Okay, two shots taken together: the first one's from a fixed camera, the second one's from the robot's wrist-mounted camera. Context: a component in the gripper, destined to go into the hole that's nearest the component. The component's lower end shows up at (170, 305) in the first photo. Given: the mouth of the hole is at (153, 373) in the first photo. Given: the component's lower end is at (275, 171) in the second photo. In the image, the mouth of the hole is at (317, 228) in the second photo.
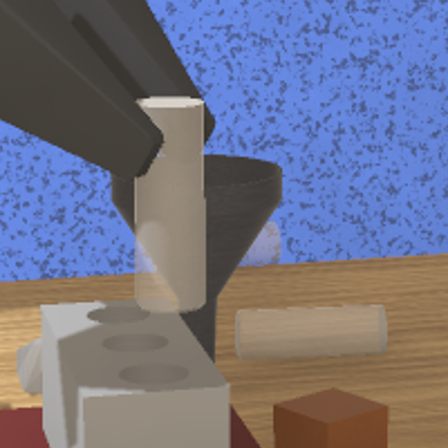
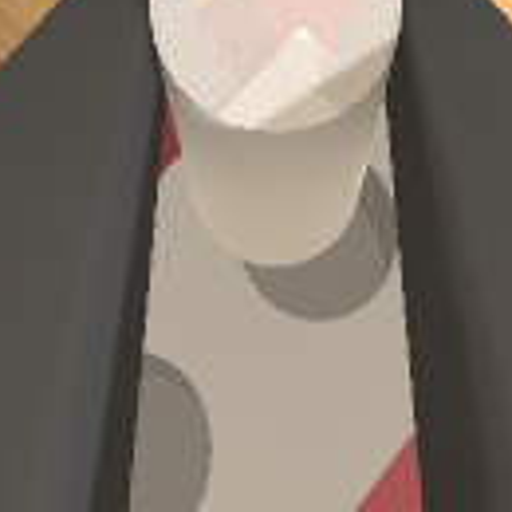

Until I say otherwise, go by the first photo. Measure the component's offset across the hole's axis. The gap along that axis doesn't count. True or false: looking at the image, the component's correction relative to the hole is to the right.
False
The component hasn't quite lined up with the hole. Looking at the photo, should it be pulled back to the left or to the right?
It should be pulled back to the left.
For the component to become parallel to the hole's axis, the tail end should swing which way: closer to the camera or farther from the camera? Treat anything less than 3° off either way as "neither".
neither
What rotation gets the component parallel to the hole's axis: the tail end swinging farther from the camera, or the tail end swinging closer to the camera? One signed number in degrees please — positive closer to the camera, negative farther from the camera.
0
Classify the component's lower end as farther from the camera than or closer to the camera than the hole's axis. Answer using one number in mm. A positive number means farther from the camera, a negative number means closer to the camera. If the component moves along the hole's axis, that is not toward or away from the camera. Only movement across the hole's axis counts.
2.8
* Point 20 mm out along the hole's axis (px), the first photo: (153, 303)
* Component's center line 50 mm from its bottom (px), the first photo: (168, 128)
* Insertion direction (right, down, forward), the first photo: [-0.01, 0.98, 0.17]
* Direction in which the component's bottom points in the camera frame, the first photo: [-0.01, 0.99, 0.17]
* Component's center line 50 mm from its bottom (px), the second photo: (275, 28)
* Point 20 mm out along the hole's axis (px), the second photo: (321, 191)
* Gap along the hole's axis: 18.7 mm
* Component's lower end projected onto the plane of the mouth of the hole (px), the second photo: (275, 207)
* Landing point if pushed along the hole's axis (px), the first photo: (171, 370)
